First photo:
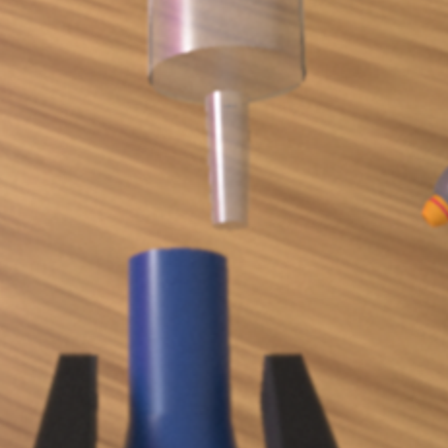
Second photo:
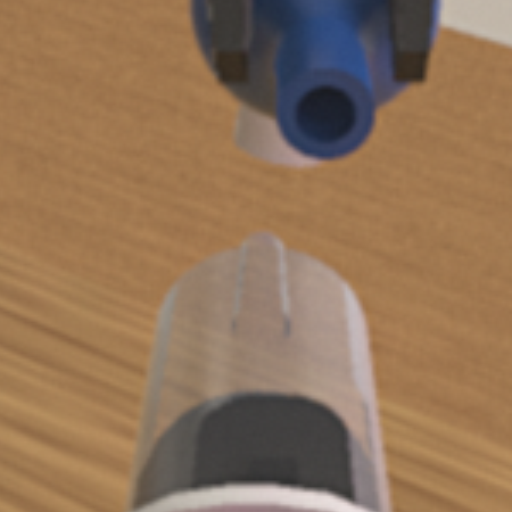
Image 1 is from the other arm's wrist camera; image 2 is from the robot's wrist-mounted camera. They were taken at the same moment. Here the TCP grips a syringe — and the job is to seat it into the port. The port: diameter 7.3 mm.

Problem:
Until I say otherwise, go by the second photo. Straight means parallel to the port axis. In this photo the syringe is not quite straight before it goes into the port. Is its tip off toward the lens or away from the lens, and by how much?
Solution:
Away from the lens, 2°
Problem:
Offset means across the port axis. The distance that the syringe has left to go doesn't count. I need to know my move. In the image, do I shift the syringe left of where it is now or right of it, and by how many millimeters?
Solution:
Right of it, 8 mm
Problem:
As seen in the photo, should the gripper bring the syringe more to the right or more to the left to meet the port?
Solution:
It should bring it more to the right.
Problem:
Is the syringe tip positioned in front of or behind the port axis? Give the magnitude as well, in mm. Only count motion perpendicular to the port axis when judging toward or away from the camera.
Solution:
behind, 13 mm
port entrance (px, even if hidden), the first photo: [178, 261]
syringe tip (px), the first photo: [230, 225]
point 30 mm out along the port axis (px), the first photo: [175, 26]
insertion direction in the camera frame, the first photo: [0.00, 0.96, -0.28]
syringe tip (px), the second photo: [262, 250]
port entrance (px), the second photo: [325, 114]
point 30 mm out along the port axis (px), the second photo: [337, 237]
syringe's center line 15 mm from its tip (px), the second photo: [261, 316]
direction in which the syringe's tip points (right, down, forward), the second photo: [0.00, -0.26, 0.96]
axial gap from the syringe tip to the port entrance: 8 mm
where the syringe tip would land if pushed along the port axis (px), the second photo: [262, 216]
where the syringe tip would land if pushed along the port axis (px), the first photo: [231, 289]
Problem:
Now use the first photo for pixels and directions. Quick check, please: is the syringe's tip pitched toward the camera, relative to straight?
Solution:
No
